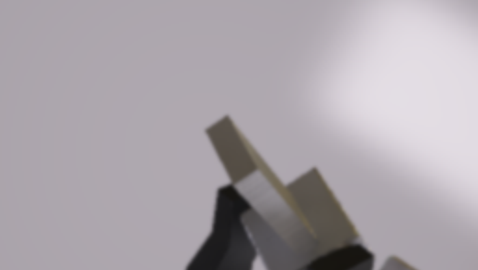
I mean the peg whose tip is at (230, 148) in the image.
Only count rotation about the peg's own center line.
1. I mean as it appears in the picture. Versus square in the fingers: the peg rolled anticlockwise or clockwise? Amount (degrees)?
18° clockwise
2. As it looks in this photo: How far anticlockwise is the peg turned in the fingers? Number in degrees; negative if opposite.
-18
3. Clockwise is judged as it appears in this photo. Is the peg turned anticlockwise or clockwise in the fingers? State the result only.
clockwise
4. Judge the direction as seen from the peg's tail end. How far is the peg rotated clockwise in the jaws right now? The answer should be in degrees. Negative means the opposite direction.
-18
